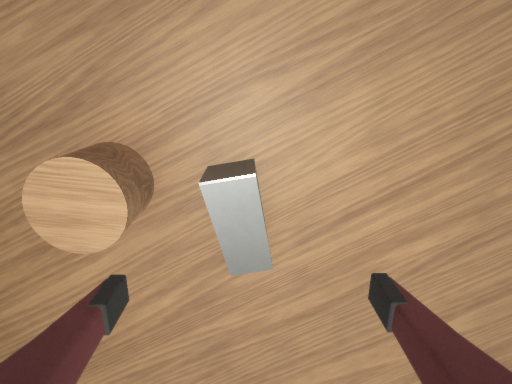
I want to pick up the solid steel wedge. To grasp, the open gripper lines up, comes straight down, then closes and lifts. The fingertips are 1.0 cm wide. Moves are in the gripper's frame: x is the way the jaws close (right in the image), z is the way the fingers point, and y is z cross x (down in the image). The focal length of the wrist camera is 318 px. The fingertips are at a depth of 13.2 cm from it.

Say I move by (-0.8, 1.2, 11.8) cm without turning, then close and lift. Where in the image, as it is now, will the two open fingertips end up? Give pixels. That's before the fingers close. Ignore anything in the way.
(174, 211) and (302, 211)

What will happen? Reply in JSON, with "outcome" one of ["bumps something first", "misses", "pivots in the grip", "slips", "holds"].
{"outcome": "holds"}
